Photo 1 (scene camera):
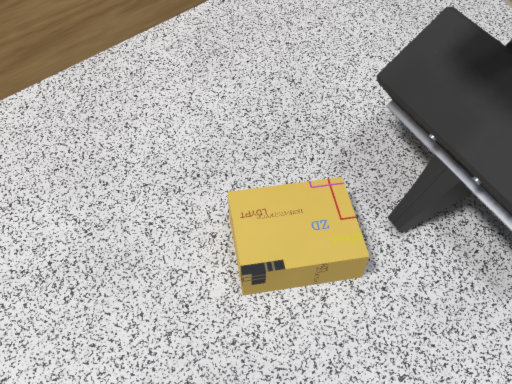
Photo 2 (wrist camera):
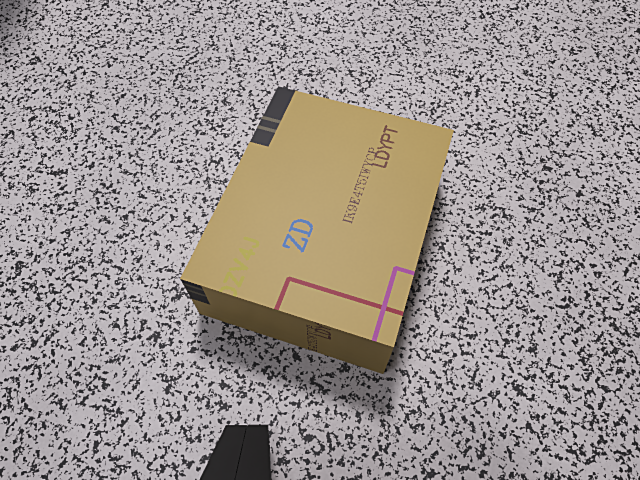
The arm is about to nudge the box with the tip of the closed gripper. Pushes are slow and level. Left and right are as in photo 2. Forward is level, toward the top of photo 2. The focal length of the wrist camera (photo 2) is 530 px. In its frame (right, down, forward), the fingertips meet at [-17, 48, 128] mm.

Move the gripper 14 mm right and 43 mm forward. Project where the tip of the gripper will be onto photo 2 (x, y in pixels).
[307, 278]

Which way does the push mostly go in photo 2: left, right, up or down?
up

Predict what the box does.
It slides along with almost no turn.
